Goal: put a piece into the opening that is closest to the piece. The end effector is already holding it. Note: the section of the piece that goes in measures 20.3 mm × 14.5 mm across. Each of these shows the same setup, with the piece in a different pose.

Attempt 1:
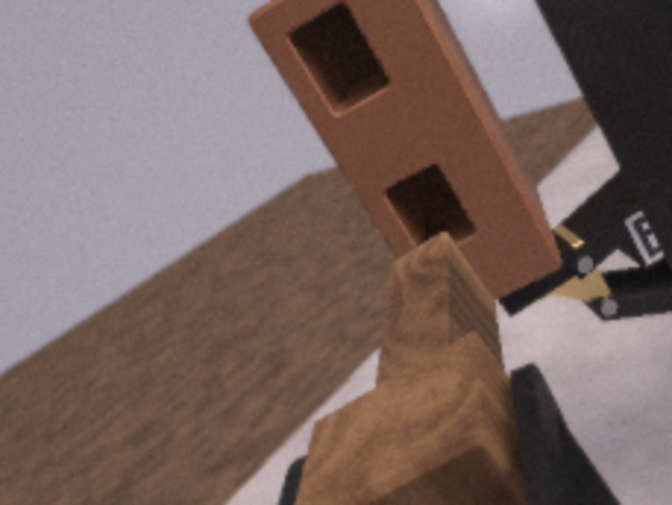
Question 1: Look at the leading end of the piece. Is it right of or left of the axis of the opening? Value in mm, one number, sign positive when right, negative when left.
+2.9

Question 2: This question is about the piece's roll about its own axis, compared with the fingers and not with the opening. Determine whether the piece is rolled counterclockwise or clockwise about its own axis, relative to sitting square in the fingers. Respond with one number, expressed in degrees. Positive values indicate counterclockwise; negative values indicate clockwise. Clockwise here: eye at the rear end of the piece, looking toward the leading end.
+7

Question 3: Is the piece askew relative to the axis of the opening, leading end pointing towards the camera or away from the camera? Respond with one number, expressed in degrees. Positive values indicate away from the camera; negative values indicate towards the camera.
0

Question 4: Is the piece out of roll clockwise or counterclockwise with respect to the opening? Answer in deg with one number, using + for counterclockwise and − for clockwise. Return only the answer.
+4

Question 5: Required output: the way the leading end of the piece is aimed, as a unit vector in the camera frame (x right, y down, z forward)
[0.00, -0.43, 0.90]

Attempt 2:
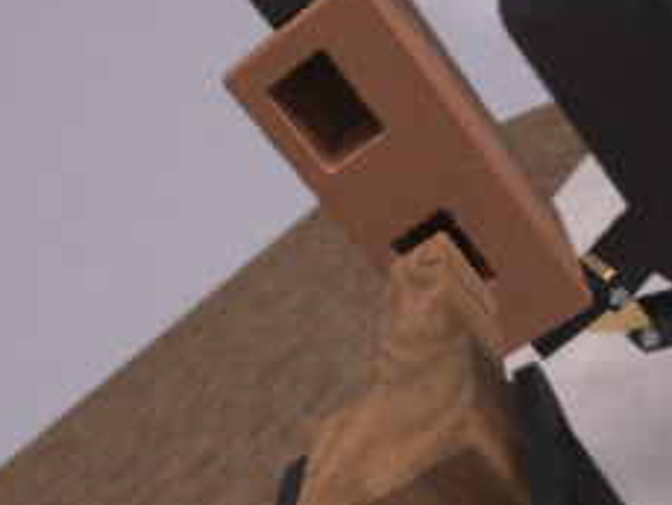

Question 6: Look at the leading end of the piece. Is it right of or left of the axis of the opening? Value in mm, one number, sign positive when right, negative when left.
-0.2

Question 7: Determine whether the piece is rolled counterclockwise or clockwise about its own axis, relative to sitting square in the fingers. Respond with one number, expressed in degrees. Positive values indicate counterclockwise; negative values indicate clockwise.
+10

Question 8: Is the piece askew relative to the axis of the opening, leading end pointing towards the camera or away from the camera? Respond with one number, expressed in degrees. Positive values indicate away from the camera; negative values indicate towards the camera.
0

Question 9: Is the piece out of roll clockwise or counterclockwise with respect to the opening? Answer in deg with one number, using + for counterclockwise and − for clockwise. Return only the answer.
0

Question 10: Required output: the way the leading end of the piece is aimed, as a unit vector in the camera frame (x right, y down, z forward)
[0.00, -0.43, 0.90]

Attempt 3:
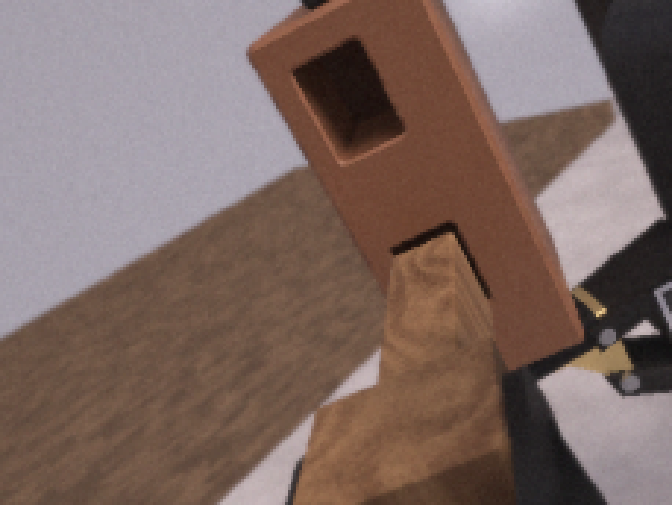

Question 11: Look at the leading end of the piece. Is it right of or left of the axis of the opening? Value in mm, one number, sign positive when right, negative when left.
0.0

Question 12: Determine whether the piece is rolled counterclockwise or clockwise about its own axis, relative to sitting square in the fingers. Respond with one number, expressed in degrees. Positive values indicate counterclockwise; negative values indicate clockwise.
0

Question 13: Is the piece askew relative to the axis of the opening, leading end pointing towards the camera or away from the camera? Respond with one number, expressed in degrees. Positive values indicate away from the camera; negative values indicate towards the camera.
0

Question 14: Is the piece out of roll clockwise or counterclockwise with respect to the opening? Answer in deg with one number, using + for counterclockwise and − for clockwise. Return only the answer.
0

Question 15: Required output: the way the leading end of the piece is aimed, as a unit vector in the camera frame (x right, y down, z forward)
[0.00, -0.43, 0.90]

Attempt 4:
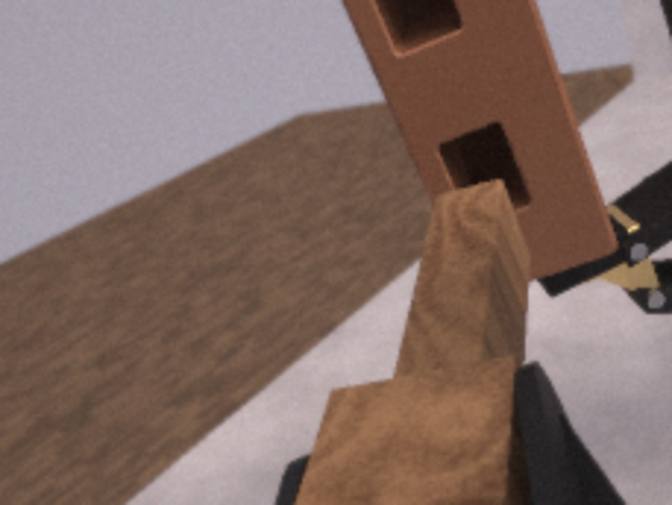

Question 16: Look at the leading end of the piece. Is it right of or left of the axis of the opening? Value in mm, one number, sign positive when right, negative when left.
-0.8

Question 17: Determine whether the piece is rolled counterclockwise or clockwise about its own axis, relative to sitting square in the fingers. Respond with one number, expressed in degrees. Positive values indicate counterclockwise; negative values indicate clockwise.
-5

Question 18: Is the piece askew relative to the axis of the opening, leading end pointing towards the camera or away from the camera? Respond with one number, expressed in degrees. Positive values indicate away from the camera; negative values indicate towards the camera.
-9

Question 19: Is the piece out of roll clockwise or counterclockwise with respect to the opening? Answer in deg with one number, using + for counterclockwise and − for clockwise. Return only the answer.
-2

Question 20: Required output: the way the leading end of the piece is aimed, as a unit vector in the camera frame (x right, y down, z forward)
[0.12, -0.62, 0.77]

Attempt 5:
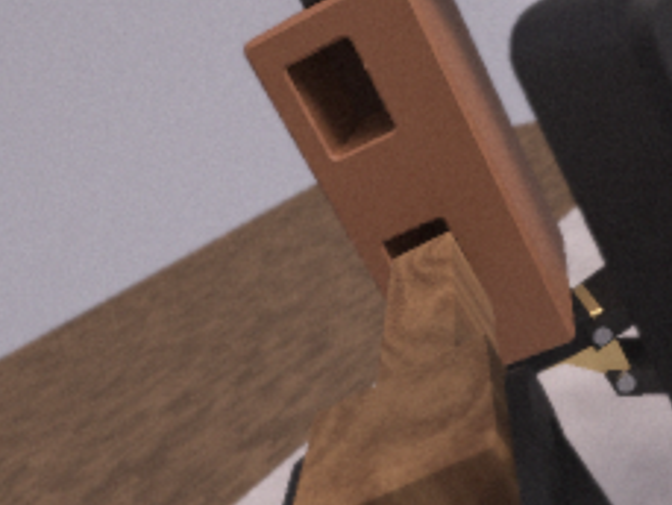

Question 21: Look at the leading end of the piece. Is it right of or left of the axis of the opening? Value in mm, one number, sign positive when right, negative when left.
+2.6

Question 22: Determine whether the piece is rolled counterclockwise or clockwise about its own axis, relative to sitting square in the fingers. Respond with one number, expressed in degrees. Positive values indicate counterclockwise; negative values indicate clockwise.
+3

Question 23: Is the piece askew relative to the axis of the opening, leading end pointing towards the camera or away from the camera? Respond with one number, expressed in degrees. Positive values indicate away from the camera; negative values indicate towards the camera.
+2

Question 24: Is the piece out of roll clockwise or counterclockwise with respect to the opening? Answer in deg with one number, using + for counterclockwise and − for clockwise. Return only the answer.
+2

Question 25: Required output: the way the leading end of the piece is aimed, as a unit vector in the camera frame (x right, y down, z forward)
[0.00, -0.43, 0.90]

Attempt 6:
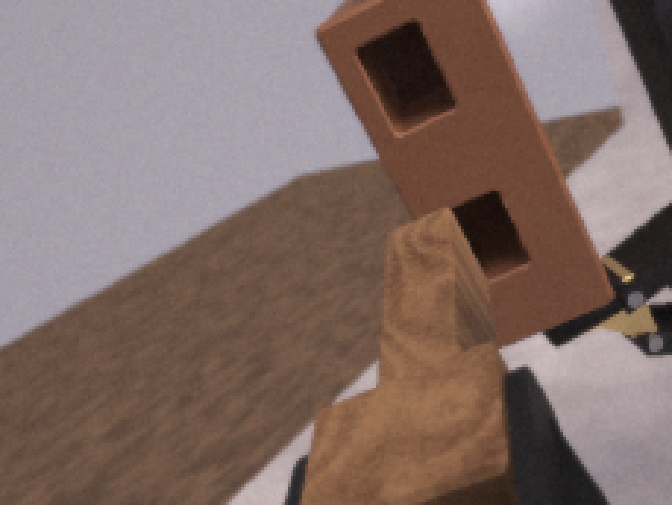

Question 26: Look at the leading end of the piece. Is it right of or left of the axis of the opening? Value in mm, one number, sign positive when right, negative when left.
-10.9

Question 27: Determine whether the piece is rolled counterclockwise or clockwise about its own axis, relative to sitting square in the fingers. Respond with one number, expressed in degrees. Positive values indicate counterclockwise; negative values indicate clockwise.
0

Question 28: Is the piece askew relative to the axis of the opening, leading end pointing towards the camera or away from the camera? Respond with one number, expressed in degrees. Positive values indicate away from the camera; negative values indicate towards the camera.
-7

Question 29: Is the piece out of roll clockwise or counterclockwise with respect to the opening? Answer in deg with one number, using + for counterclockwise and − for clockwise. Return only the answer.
0

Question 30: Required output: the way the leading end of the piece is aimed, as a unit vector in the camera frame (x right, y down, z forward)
[-0.02, -0.52, 0.85]

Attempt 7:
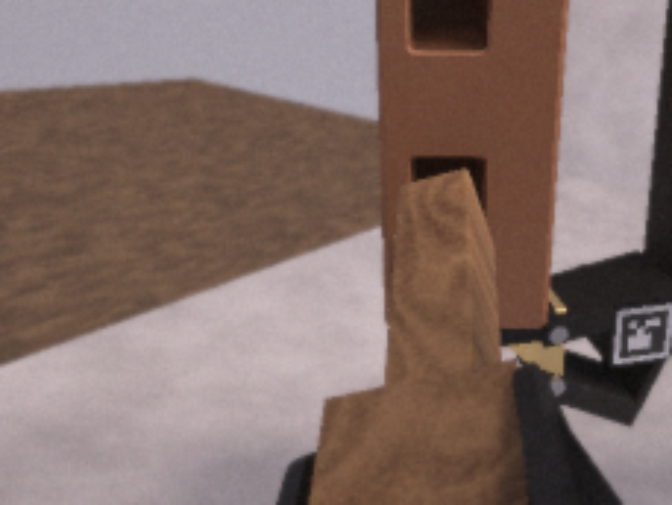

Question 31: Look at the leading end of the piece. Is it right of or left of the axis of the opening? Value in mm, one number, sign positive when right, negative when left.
0.0

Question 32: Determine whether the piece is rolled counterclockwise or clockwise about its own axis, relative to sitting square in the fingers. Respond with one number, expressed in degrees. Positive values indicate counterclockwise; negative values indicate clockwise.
-7

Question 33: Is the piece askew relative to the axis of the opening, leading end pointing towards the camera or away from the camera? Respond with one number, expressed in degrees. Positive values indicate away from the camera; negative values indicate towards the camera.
-16

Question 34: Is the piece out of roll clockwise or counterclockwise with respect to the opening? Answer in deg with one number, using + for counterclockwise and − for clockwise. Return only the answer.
+18

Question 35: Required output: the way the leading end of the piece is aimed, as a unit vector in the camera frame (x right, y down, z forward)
[0.01, -0.66, 0.75]

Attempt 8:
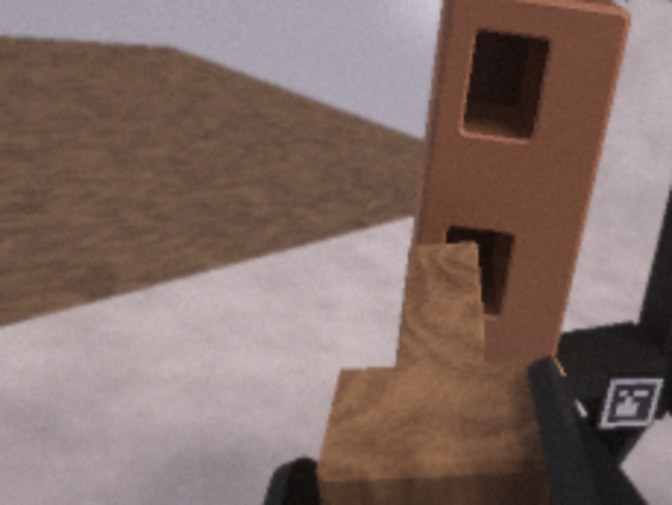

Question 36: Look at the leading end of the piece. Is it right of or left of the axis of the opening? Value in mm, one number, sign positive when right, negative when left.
-6.4

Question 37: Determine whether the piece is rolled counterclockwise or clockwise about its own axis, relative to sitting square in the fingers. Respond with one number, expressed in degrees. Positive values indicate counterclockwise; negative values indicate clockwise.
-22

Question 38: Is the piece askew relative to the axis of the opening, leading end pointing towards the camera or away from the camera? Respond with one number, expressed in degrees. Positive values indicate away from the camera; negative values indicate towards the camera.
+1

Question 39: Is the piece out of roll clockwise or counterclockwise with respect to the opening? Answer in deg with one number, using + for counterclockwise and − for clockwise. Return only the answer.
+11

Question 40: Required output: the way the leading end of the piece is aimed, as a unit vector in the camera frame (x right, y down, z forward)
[0.01, -0.42, 0.91]
